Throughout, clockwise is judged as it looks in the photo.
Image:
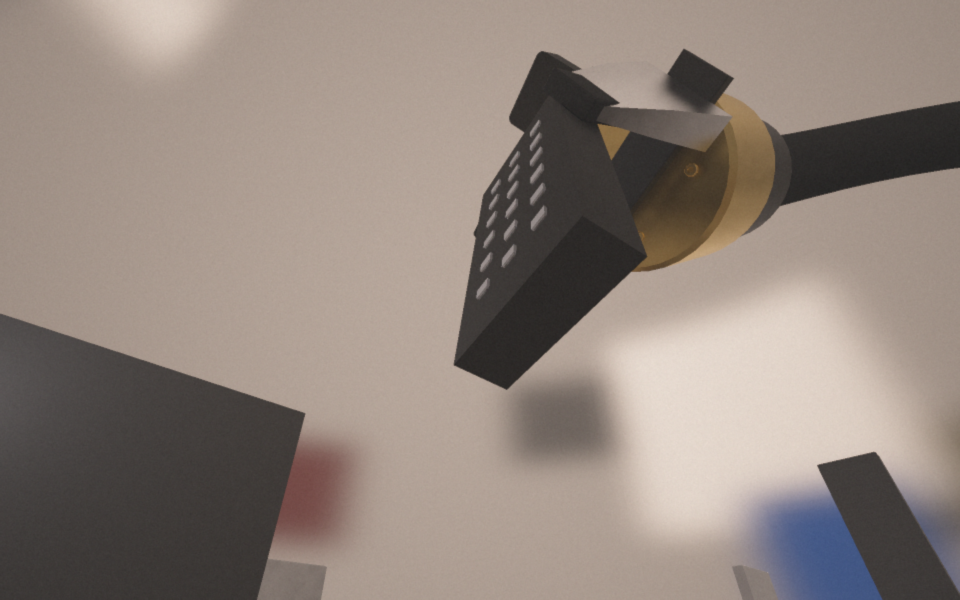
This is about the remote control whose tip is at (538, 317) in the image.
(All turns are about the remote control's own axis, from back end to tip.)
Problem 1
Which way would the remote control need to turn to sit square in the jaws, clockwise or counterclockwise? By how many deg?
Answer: counterclockwise, 8°

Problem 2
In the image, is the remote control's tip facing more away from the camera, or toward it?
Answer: toward
